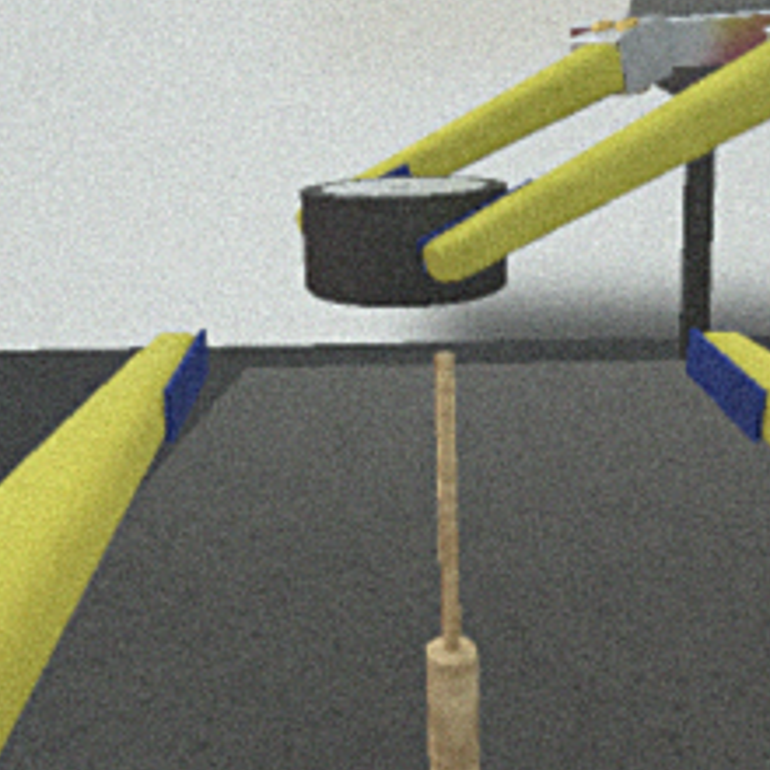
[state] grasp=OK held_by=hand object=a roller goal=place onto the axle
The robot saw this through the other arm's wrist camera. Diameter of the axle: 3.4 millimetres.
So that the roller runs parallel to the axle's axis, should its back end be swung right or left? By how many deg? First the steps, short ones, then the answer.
Lower end at [405, 286]
10 mm back along its center line: [404, 235]
If it were straight, that would be at [404, 234]
The difference has a component of 0.4 px right
At about 5.23 px/mm, that's 0.4 / 5.23 = 0.1 mm
Its back end leans asin(0.1 / 10) = 1° that way, so its lower end points left
=> left, 1 deg
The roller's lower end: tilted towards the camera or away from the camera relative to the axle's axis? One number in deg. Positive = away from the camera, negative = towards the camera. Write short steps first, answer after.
If it were straight, the roller would be seen about 81° from end-on
It's seen about 78° from end-on
Its back end leans 81 - 78 = 3° towards the camera, so its lower end points away from the camera
=> +3
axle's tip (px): [443, 354]
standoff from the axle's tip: 9.5 mm
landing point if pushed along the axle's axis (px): [407, 334]
